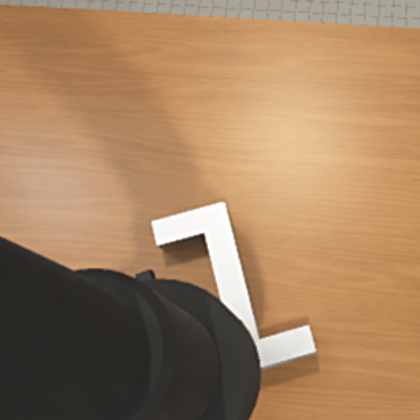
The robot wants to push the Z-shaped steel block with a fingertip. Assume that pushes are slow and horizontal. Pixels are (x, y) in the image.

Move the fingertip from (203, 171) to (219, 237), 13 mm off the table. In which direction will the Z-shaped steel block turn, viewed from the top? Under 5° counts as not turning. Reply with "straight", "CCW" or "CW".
straight
